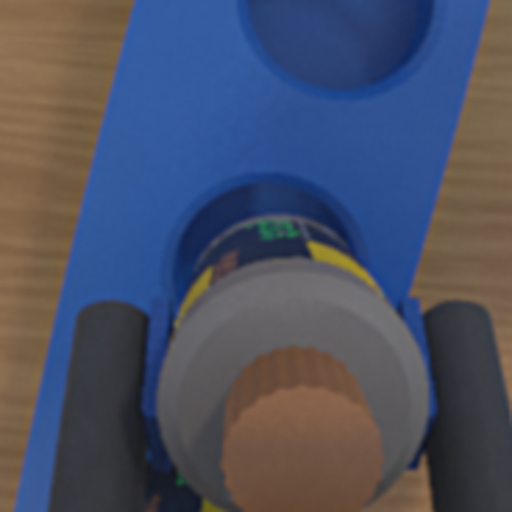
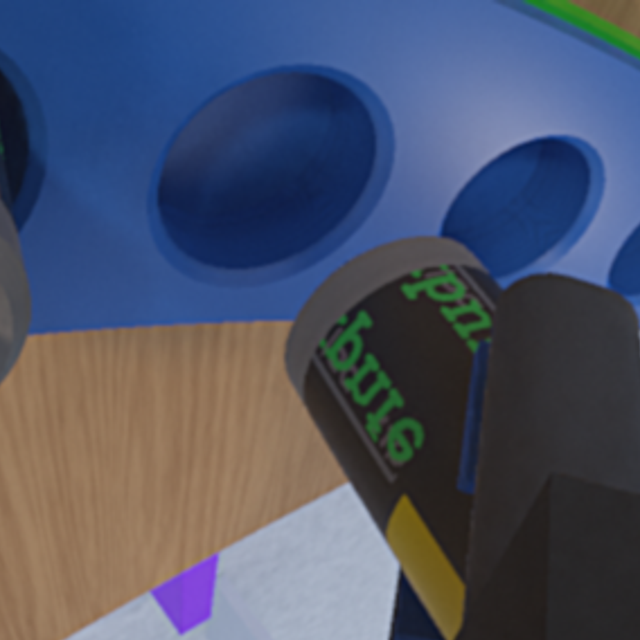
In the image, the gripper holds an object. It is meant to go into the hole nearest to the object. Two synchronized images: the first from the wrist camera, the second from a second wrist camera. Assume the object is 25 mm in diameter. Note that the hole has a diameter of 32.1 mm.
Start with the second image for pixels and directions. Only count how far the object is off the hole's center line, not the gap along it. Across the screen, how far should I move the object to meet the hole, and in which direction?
0.8 mm to the left
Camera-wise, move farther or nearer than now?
Nearer
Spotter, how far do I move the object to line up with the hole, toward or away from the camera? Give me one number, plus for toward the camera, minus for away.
+1.7 mm
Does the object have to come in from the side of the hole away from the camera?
Yes
